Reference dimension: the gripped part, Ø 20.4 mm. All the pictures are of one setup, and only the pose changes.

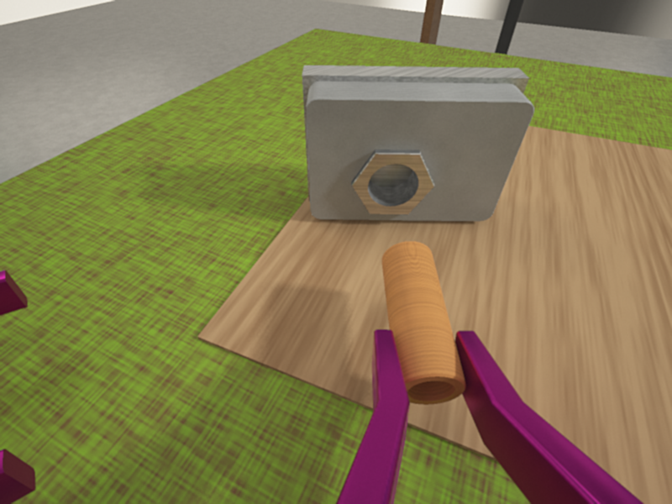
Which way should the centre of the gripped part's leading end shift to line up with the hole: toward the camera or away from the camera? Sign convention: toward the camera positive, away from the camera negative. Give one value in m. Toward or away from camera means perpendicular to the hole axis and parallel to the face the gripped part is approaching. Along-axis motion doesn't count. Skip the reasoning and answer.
0.0000
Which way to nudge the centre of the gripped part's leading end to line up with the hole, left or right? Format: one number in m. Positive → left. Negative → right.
0.0000
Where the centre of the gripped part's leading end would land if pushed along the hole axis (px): [393, 186]

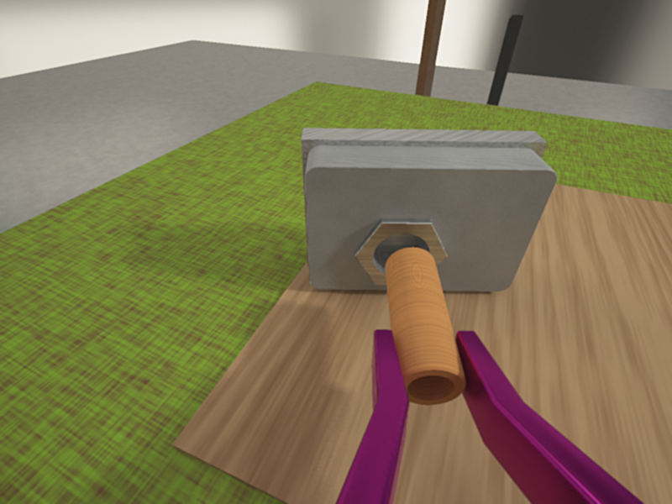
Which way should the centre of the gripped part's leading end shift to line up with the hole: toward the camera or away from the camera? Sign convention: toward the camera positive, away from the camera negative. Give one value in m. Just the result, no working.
-0.0062
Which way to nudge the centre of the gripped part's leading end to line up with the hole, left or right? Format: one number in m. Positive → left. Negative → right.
0.0026
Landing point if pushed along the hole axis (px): [404, 244]

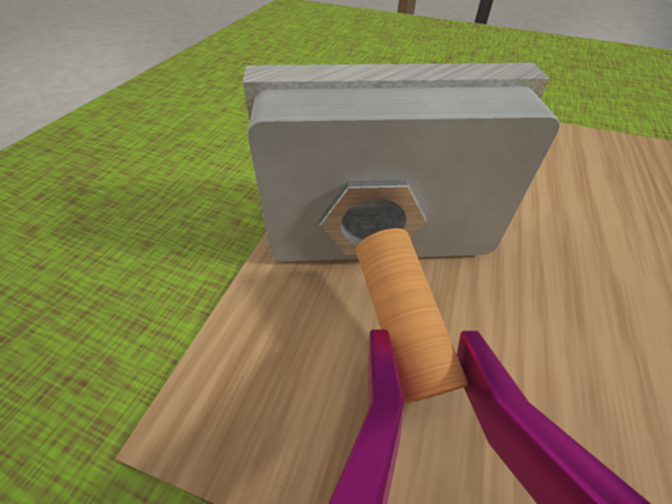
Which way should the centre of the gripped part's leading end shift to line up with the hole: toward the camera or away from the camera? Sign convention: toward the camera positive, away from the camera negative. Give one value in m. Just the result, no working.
0.0004
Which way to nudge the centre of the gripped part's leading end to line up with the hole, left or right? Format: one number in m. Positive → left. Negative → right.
0.0019
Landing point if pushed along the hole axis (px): [378, 223]
